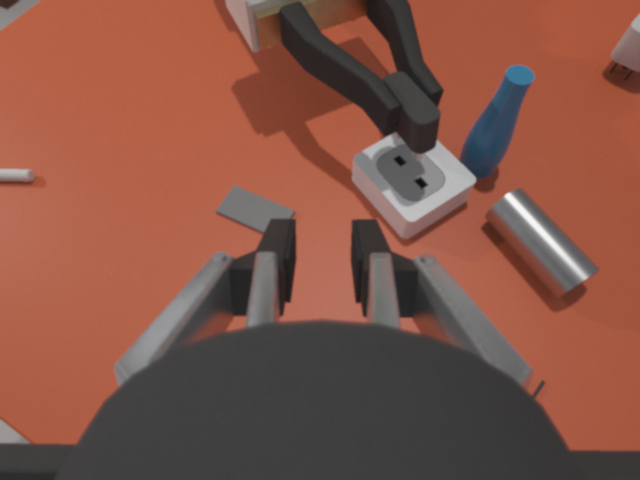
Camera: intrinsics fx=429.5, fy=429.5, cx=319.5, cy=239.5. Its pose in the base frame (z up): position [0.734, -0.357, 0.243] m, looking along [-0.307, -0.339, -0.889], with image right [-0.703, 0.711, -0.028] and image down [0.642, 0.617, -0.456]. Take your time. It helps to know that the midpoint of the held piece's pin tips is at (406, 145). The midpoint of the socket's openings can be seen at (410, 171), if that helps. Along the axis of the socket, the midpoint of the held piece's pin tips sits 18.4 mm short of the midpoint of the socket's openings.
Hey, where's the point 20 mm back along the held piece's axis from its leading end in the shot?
(408, 123)
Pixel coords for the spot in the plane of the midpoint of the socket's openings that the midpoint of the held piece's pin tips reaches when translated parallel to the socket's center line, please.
(402, 163)
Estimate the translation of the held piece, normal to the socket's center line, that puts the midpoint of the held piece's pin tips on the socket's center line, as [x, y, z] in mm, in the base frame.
[1.6, 7.9, 0.0]
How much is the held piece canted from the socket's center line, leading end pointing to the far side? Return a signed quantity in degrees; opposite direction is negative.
0
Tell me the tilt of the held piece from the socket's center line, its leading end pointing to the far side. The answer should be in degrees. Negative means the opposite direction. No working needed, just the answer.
0
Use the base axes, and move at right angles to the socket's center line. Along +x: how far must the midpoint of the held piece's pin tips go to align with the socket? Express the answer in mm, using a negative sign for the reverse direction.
2
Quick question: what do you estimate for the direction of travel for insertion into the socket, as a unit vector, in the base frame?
[0.00, 0.00, -1.00]
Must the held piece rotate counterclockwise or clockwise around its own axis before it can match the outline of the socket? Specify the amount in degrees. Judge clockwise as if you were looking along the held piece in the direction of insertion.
8° counterclockwise
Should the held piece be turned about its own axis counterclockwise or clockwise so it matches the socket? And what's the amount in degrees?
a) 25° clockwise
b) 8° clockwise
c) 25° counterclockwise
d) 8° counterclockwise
d
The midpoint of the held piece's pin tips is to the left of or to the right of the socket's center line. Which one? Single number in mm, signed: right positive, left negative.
-6
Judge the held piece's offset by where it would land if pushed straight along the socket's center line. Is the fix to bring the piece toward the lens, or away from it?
Toward the lens, 5 mm.
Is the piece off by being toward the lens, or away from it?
Away from the lens, 5 mm.
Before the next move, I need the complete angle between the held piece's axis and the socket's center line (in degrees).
6
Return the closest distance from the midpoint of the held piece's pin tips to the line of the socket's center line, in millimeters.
8
